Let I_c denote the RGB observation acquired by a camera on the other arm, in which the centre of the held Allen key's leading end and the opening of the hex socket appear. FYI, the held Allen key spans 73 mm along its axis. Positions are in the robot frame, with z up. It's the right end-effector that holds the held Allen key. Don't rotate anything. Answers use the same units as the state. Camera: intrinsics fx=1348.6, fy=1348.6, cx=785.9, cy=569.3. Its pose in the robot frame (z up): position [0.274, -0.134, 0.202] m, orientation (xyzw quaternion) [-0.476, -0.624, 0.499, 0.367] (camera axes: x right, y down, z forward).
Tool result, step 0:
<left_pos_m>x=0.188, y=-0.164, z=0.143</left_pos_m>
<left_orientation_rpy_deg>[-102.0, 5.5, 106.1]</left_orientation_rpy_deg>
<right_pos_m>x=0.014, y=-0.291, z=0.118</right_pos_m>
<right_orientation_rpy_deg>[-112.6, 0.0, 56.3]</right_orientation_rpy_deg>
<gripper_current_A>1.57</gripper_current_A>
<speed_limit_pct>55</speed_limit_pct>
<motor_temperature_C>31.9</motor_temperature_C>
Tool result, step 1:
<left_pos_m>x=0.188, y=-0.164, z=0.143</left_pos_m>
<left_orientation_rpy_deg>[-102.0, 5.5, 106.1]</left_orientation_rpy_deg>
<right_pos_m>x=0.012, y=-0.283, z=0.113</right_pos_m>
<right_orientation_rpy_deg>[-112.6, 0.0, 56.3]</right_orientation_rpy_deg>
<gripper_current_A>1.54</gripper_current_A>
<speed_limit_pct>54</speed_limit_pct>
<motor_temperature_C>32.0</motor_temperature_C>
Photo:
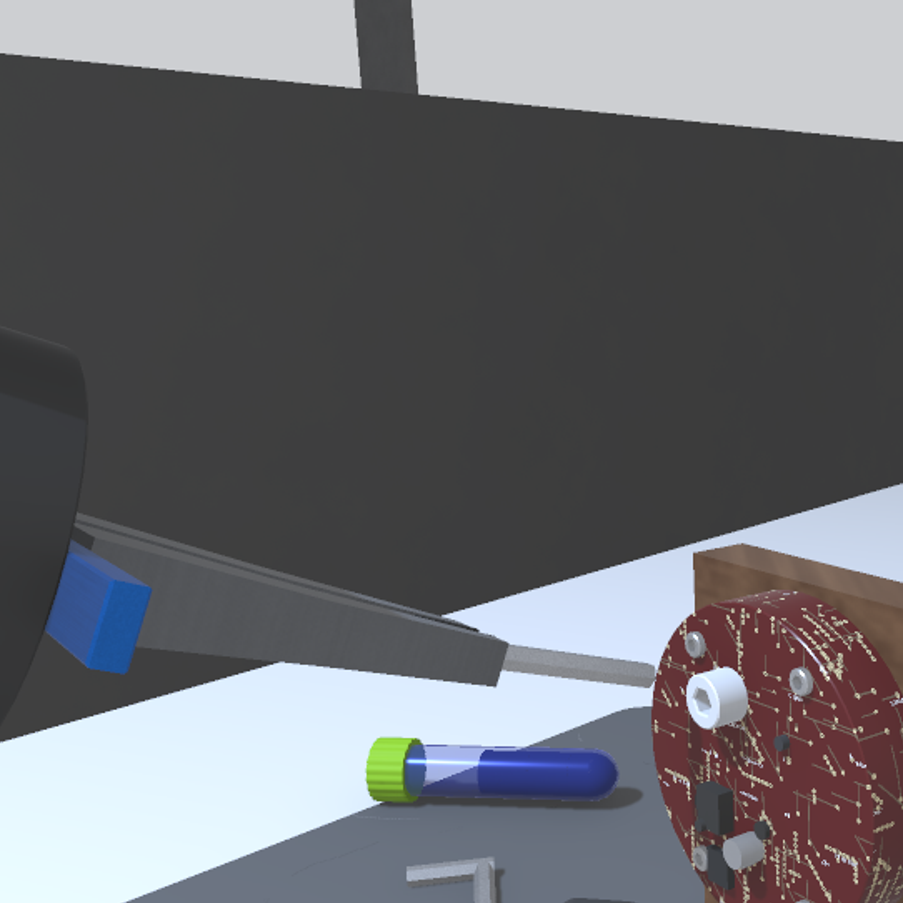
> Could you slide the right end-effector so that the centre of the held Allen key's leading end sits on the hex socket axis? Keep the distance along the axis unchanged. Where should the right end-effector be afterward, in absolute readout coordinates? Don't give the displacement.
x=0.021, y=-0.269, z=0.109

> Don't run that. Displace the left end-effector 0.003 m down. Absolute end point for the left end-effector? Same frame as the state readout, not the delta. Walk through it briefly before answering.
Now at x=0.188, y=-0.164, z=0.143
Move by x=0.000, y=0.000, z=-0.003
x: 0.188 + 0.000 = 0.188
y: -0.164 + 0.000 = -0.164
z: 0.143 - 0.003 = 0.140
=> x=0.188, y=-0.164, z=0.140
